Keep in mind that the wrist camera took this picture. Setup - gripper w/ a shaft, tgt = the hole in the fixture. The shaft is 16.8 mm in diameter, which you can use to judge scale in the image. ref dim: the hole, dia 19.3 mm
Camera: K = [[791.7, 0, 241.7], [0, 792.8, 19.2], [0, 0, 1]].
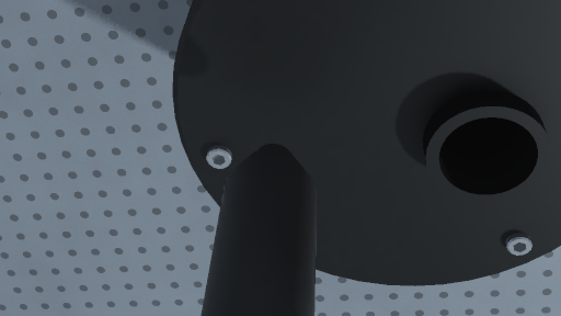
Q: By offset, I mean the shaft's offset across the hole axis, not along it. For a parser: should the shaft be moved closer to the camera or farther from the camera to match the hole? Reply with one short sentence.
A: It should be moved farther from the camera.

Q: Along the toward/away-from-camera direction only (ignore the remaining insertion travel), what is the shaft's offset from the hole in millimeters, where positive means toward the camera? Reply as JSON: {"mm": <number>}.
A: {"mm": 11}

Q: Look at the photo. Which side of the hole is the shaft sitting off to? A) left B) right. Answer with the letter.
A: A

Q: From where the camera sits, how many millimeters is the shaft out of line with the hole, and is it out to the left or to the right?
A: 41 mm, to the left
